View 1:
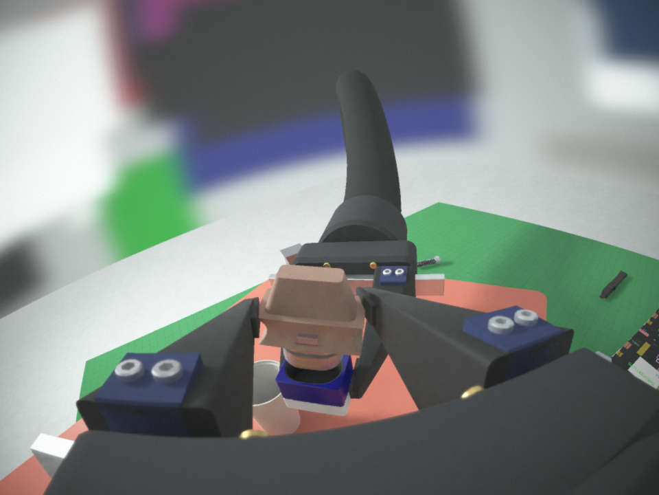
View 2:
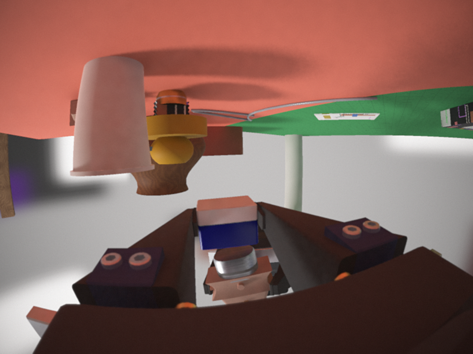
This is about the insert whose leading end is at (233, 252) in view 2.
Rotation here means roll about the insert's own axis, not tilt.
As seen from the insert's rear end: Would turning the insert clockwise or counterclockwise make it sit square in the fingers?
Counterclockwise
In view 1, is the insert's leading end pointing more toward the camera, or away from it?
Away
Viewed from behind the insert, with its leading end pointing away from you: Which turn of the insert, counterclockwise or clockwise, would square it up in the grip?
Counterclockwise
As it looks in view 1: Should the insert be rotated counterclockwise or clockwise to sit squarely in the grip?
Counterclockwise
